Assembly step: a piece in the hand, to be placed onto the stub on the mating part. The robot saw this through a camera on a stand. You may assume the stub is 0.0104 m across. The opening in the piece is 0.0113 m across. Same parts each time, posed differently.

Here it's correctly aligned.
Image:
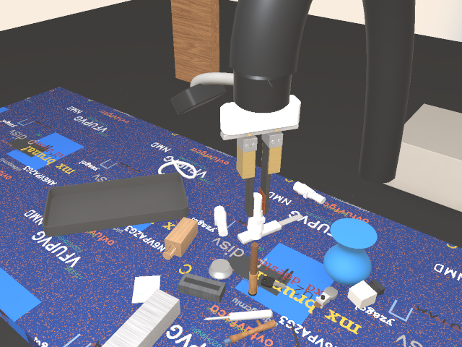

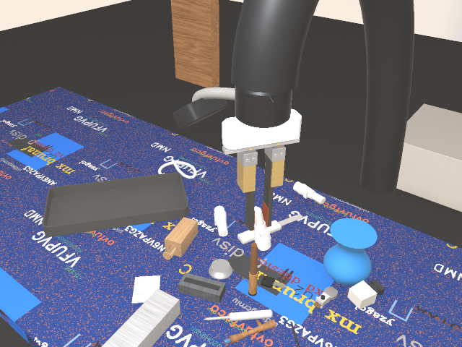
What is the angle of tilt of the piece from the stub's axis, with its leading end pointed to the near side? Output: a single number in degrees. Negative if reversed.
-5

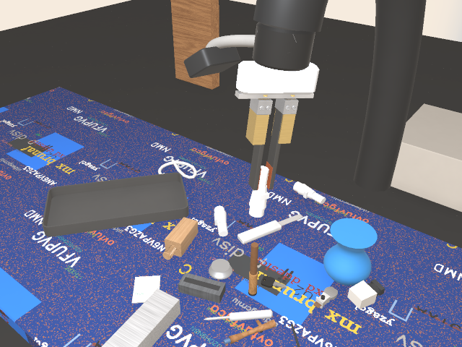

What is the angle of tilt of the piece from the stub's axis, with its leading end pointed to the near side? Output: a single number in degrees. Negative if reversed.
6

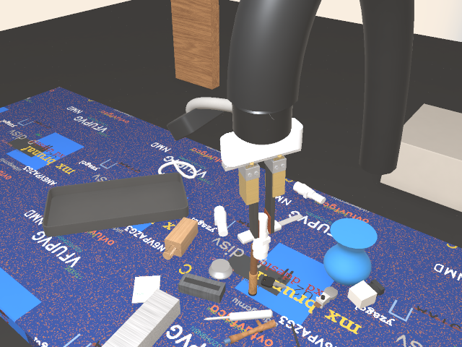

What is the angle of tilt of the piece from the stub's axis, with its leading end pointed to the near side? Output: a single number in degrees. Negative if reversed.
0

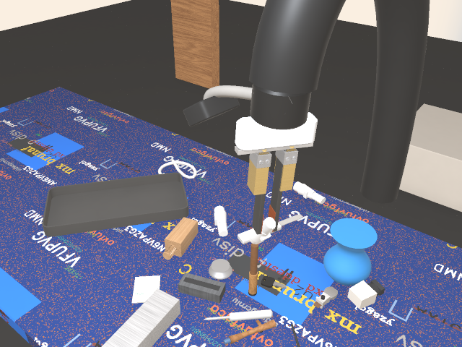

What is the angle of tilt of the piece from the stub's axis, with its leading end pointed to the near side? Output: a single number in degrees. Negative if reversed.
-31

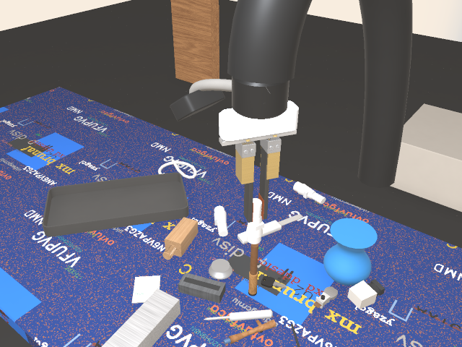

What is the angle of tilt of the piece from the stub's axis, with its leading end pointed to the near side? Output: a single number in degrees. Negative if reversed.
-2
